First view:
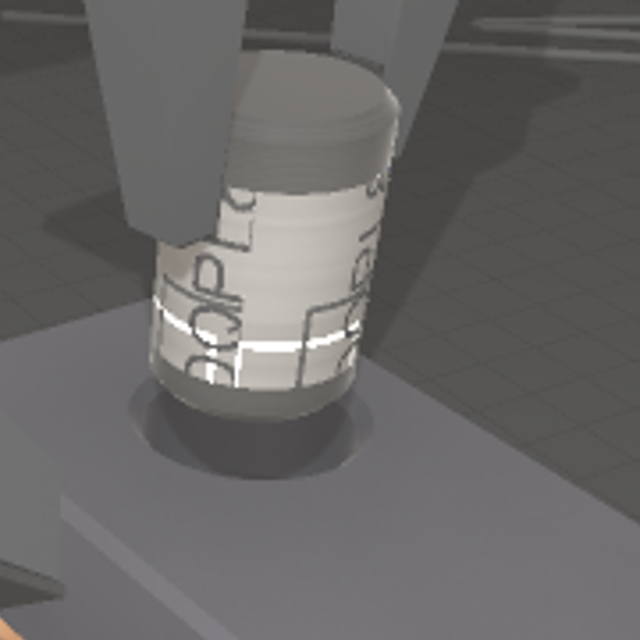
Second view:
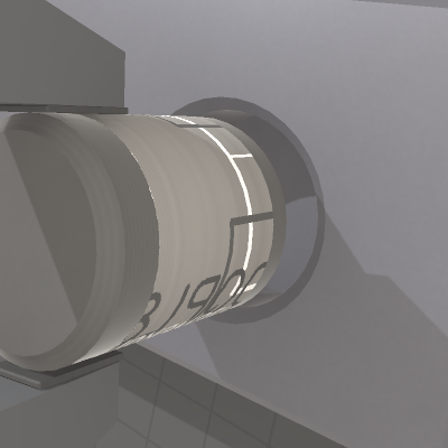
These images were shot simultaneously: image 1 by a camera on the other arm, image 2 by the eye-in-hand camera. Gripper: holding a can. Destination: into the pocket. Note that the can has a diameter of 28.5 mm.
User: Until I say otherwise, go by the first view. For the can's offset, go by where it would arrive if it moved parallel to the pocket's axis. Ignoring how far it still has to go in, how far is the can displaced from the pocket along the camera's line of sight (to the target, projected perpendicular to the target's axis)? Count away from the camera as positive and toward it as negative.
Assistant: +0.6 mm
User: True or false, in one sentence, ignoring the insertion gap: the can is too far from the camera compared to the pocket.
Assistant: True, it is too far from the camera.
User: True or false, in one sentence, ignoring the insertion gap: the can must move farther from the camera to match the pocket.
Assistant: False, it must not move farther from the camera.
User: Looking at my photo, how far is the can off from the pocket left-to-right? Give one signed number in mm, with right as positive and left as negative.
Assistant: -0.8 mm
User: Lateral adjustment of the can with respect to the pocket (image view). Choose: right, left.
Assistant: Right
